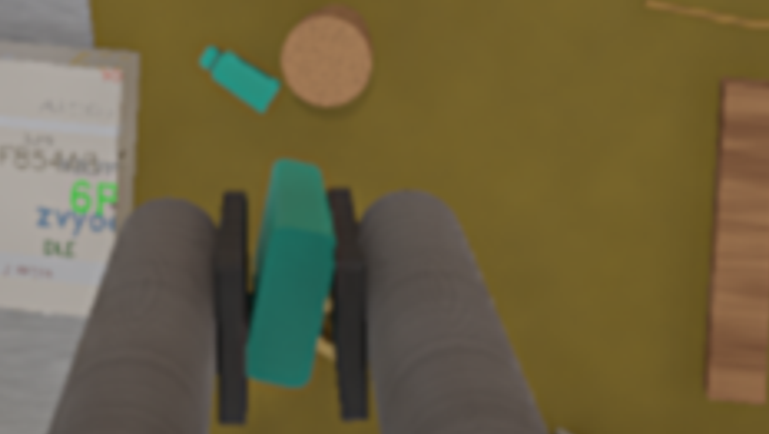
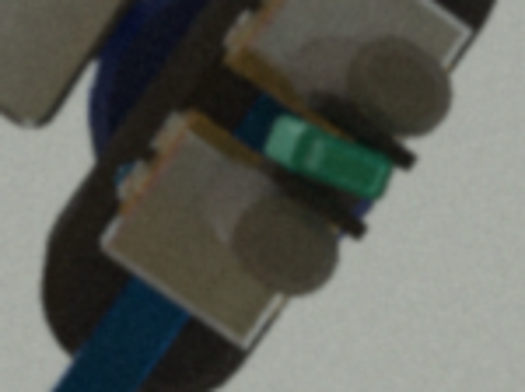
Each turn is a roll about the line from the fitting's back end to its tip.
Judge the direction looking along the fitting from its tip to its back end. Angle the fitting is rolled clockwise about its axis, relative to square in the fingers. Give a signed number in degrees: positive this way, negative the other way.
-14
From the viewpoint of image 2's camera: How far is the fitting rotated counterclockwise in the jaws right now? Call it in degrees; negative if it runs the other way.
+14
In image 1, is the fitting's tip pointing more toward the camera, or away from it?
Away
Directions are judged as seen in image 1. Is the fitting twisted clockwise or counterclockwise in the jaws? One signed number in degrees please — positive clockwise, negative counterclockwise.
+14
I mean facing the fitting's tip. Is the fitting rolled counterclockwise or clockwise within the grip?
Counterclockwise
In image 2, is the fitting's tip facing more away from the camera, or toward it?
Toward
